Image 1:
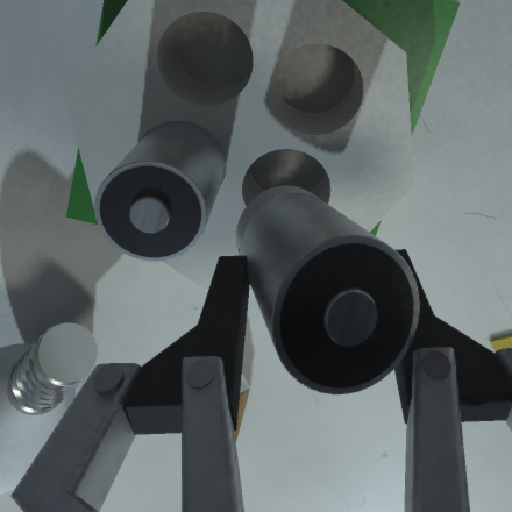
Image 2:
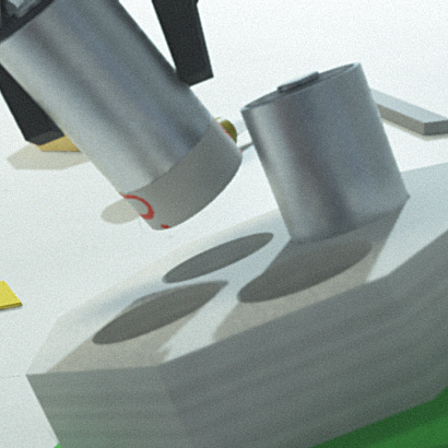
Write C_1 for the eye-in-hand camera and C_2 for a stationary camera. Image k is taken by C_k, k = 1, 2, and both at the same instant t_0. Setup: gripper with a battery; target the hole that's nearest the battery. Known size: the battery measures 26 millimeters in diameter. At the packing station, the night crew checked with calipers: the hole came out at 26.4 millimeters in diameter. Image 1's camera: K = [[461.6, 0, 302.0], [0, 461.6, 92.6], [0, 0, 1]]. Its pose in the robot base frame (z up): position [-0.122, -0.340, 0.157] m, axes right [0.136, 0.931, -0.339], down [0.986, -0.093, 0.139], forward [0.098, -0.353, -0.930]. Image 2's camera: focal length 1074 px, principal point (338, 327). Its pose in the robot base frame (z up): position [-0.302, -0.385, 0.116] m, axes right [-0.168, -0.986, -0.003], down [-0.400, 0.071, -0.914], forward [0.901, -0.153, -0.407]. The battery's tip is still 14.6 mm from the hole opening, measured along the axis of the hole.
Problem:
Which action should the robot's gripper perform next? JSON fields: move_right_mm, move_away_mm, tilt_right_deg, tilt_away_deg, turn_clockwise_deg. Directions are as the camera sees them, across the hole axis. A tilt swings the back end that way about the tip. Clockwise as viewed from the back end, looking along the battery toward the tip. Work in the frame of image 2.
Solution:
{"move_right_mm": -1.5, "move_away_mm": -5.2, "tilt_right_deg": 17, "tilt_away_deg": 13, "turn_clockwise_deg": 0}
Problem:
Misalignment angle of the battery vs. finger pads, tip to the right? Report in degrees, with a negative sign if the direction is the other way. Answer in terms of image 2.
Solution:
15
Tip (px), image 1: (284, 233)
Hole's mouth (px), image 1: (286, 190)
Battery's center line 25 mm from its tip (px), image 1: (308, 264)
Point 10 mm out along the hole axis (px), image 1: (285, 207)
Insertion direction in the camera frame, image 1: [-0.01, -0.25, 0.97]
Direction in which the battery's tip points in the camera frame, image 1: [-0.25, 0.03, 0.97]
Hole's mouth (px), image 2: (217, 257)
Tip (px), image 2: (196, 189)
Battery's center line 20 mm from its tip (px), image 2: (136, 120)
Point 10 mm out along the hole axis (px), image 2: (199, 214)
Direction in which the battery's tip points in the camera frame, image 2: [0.56, 0.66, 0.50]
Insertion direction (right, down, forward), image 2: [0.35, 0.89, 0.29]
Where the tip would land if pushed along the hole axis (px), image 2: (222, 250)
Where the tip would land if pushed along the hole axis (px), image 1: (285, 207)
